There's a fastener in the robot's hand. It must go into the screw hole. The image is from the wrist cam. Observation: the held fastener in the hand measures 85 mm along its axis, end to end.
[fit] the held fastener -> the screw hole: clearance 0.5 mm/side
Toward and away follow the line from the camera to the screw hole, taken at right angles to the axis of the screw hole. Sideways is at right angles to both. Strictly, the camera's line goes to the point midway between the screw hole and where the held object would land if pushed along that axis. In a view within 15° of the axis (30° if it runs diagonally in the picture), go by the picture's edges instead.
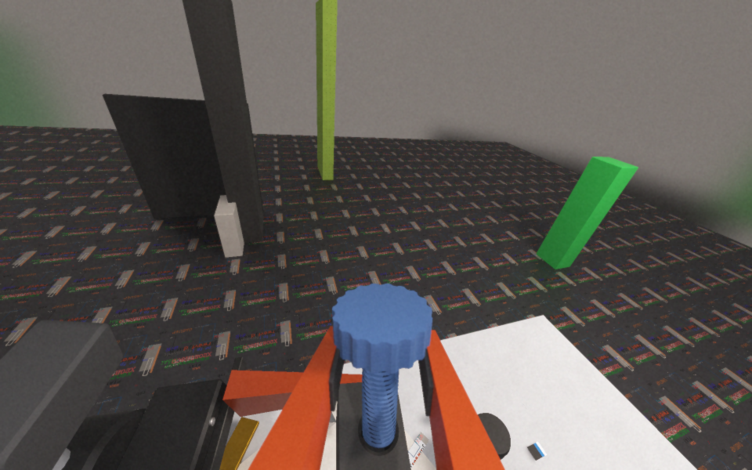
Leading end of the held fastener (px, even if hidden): (378, 431)
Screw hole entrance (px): (378, 429)
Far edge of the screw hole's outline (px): (384, 411)
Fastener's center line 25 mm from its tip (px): (379, 400)
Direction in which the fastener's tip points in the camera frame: [-0.01, 0.94, 0.34]
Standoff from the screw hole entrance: 4.3 mm
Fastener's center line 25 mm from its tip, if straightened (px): (384, 415)
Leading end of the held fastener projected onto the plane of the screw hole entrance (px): (378, 433)
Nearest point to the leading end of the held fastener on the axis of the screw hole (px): (379, 427)
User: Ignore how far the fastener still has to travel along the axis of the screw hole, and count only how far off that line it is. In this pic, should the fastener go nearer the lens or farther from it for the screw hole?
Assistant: Farther
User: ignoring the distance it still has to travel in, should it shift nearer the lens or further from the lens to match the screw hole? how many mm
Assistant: further from the lens, 1.9 mm
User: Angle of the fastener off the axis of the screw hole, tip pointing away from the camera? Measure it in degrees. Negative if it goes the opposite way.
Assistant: -15
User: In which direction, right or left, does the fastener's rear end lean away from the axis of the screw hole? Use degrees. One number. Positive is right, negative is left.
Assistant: -12
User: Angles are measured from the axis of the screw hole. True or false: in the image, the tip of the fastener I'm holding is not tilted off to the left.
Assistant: True
